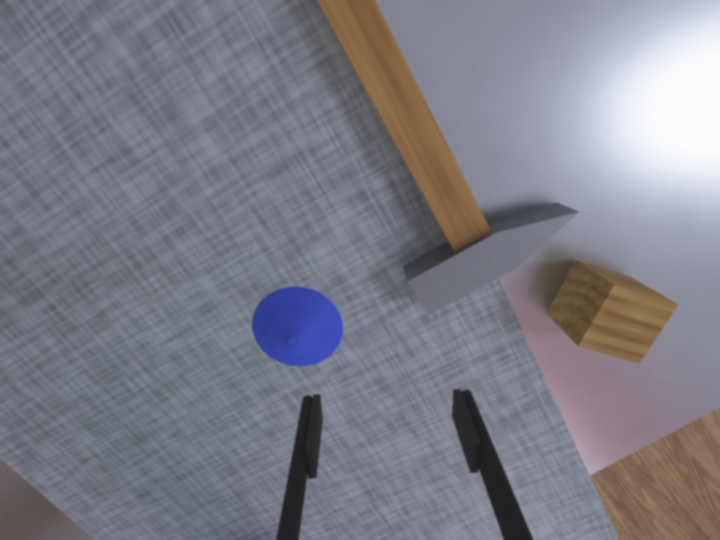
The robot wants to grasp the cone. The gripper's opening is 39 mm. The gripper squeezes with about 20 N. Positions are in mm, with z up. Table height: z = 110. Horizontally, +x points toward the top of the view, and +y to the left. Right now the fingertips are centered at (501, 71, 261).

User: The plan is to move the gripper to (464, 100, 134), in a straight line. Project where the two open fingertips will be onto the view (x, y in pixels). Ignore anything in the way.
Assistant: (295, 317) and (357, 315)

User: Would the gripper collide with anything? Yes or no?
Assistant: No
